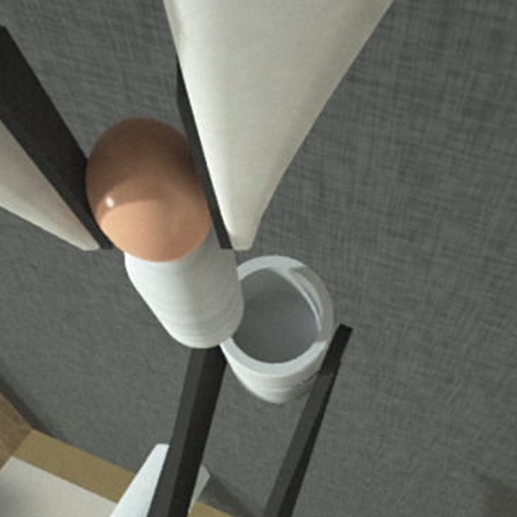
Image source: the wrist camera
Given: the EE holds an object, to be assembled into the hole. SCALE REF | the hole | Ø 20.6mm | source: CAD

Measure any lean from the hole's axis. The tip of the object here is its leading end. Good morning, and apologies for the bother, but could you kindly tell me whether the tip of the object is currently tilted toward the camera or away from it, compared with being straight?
Away
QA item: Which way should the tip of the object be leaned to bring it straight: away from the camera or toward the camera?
The tip should be leaned 2° toward the camera.
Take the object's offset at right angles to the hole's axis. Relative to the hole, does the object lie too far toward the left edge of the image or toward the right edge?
It lies too far toward the left edge.
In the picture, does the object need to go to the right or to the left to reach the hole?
It needs to go to the right.
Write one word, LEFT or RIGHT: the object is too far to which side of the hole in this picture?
LEFT
